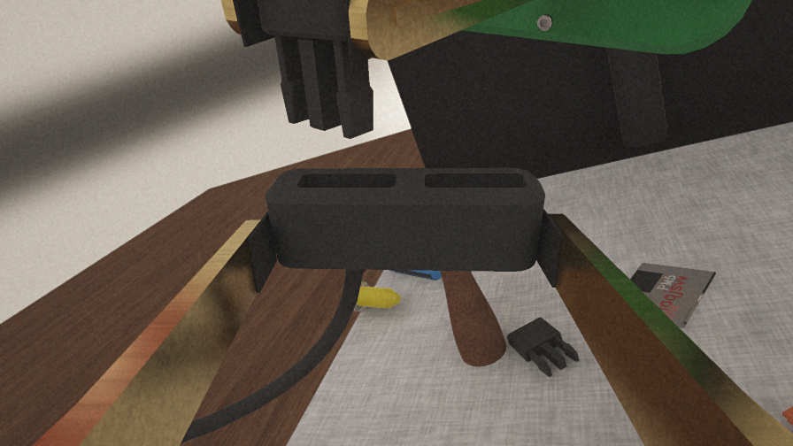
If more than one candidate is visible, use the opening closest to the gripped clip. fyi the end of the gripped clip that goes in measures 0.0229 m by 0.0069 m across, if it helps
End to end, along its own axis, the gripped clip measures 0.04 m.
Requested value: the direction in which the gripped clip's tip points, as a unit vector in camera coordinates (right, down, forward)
[0.05, 0.87, 0.49]

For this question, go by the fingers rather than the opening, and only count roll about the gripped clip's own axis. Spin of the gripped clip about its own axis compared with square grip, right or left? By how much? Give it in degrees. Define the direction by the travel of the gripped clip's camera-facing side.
7° left

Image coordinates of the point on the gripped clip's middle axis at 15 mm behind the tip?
(320, 53)

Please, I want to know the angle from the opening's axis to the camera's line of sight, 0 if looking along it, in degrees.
66

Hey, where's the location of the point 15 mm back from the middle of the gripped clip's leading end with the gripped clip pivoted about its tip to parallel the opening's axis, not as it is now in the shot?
(321, 53)

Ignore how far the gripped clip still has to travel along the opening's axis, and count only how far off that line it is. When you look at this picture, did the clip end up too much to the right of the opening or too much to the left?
left

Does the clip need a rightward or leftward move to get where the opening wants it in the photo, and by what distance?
Rightward, 3 mm

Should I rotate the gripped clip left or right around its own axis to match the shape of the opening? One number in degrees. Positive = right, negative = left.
+37

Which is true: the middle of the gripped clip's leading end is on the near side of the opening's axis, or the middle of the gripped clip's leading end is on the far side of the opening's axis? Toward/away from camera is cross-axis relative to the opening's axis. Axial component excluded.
near side

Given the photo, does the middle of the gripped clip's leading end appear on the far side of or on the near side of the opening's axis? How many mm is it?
6 mm to the near side

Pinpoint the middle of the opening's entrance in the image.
(347, 180)

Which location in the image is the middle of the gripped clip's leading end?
(329, 126)
